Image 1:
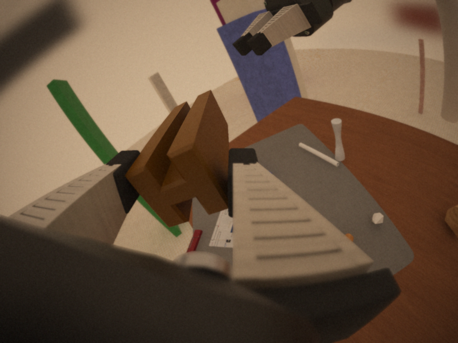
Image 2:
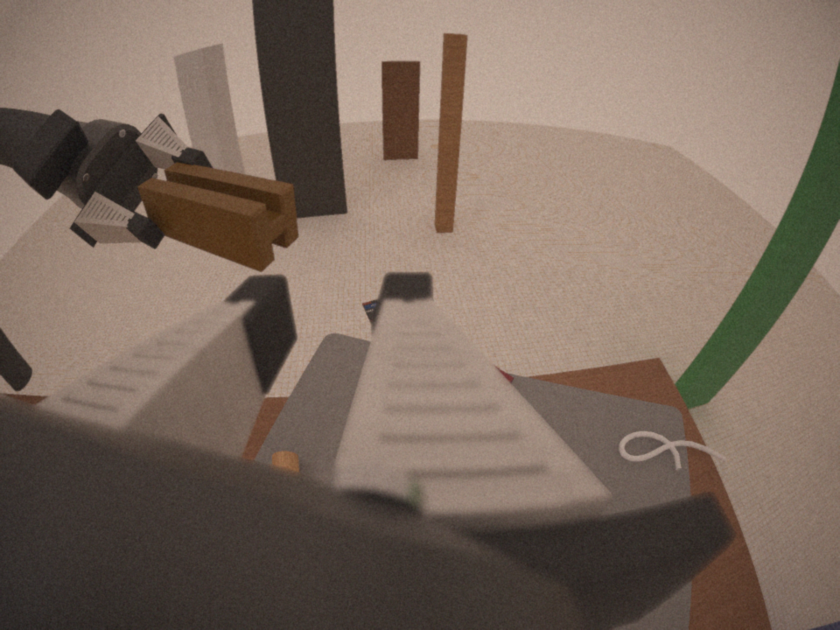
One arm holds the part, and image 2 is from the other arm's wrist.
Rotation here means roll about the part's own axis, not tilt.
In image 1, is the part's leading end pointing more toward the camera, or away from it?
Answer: Away
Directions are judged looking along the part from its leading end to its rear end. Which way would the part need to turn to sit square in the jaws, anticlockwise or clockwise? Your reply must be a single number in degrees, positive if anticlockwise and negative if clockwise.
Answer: +23
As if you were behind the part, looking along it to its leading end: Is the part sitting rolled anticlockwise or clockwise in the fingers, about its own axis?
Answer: Anticlockwise
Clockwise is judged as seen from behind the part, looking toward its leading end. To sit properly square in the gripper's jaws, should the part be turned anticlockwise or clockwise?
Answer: Clockwise
